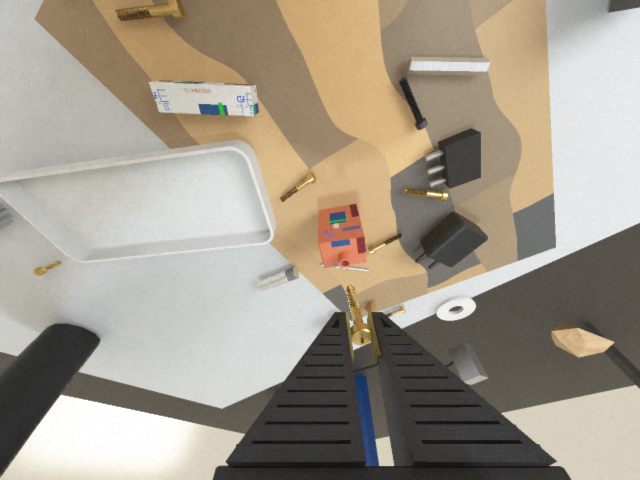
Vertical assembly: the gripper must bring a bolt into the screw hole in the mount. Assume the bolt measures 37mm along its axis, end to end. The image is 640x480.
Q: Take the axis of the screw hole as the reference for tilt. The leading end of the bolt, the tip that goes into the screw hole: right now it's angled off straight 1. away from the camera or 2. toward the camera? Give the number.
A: 1
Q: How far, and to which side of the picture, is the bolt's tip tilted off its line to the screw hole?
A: 3.1° to the left
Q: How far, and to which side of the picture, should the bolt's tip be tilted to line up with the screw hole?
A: 3.1° to the right
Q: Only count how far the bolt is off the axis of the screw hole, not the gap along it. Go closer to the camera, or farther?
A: Farther.
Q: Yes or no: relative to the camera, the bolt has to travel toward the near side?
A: No
